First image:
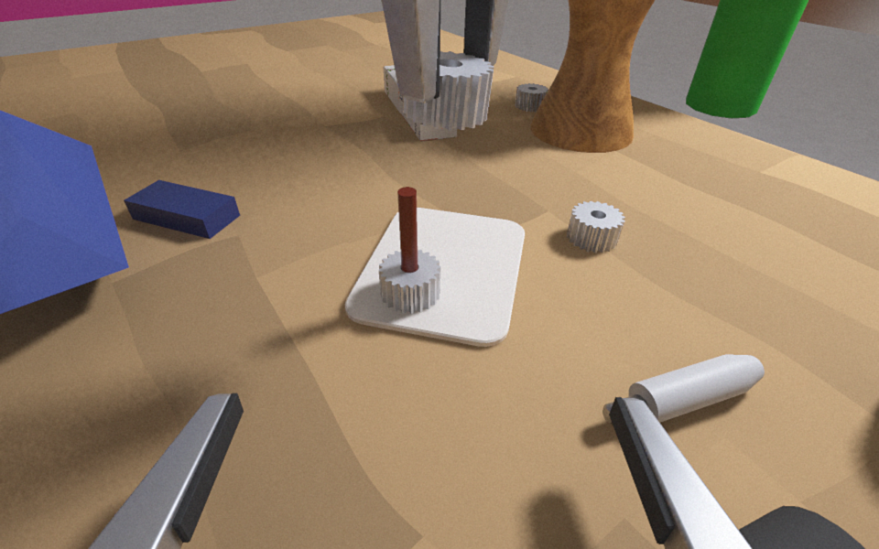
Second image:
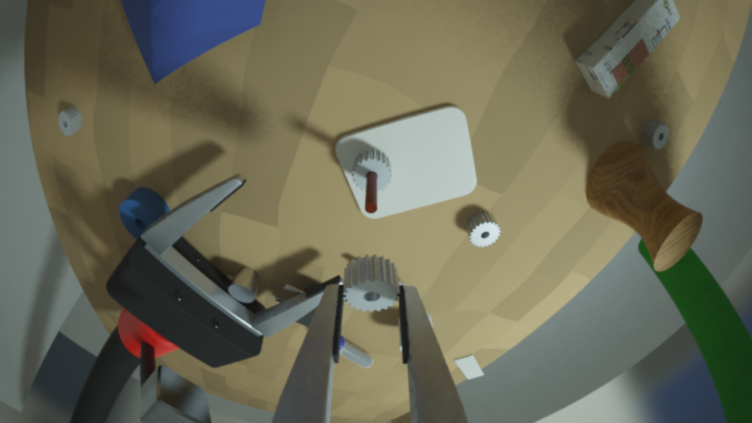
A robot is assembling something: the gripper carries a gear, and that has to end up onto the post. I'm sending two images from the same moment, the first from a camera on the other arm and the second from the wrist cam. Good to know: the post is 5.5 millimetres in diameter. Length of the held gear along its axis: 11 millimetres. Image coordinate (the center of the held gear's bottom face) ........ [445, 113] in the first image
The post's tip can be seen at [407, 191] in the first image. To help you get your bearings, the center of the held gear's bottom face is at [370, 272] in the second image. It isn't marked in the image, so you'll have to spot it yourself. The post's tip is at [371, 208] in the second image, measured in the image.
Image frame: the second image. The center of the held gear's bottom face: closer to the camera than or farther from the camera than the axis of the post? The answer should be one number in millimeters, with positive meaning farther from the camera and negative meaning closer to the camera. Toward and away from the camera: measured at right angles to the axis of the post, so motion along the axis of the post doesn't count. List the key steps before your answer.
The second image: leading end at [370, 272], post at [371, 208]
The first image: leading end at [445, 113], post at [407, 191]
Let g be the gap along the axis, d the offset away from the second image's camera, and s the offset to the right in the second image
s ≈ 0.3 mm
In the second image it looks 24.2 mm out along the axis: 0.58 g + 0.82 d = 24.2
In the first image it looks 18.3 mm out along the axis: 0.87 g - 0.3 d + 0.4 s = 18.3
Solving: g = 25.0 mm, d = 11.8 mm
Final answer: 11.8

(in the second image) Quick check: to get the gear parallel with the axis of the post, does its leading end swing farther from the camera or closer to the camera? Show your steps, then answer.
If it were straight, the gear would be seen about 48° from end-on
It's seen about 51° from end-on
Its tail end leans 51 - 48 = 3° farther from the camera, so its leading end points closer to the camera
Final answer: farther

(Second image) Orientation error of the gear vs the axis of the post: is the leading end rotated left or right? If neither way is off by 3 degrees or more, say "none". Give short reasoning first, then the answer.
Leading end at [370, 272]
10 mm back along its center line: [371, 293]
If it were straight, that would be at [370, 292]
The difference has a component of 1.1 px right
At about 2.81 px/mm, that's 1.1 / 2.81 = 0.4 mm
Its tail end leans asin(0.4 / 10) = 2° that way, so its leading end points left
Final answer: none
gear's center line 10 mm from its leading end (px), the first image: [448, 69]
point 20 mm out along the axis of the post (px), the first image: [404, 123]
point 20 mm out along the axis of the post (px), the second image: [370, 239]
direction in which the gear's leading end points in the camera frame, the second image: [-0.05, -0.62, 0.78]
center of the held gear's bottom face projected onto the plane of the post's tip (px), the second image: [371, 230]
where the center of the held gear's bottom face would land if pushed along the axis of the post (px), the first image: [443, 203]
